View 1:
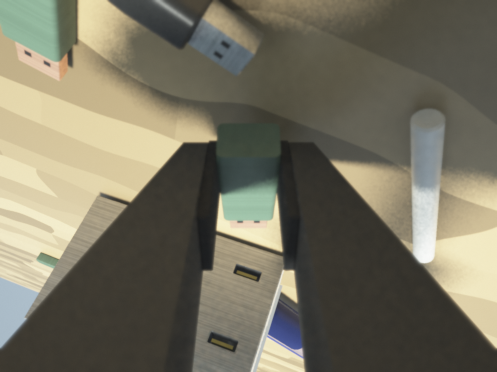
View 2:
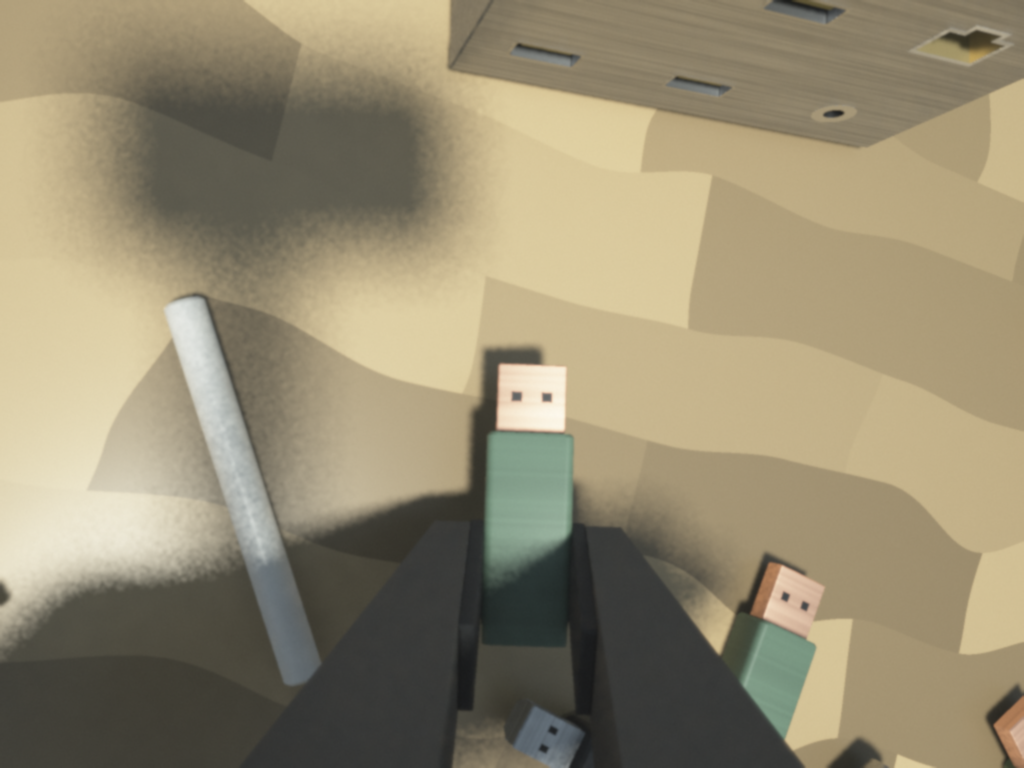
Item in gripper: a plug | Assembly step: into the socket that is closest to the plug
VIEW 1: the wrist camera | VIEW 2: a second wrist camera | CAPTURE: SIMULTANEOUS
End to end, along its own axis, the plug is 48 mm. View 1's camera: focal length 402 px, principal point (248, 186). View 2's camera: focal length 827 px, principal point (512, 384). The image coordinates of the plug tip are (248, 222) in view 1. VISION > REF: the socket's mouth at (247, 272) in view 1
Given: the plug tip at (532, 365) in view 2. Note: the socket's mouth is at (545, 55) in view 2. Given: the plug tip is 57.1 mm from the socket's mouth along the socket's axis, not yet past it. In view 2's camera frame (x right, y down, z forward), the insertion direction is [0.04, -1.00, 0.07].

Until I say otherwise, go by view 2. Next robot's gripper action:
Turn the plug 19° clockwise, as seen from its tail end. Then guide it straight in.
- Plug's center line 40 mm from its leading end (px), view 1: (248, 158)
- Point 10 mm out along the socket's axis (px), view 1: (247, 265)
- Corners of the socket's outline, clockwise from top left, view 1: (236, 263), (262, 272), (258, 282), (232, 273)
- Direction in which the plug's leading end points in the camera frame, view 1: [0.00, 0.47, 0.88]
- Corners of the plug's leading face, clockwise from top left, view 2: (498, 363), (567, 365), (565, 368), (499, 366)
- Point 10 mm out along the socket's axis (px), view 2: (543, 108)
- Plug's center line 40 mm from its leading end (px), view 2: (525, 594)
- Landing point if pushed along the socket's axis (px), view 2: (545, 55)
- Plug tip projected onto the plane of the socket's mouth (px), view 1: (247, 272)
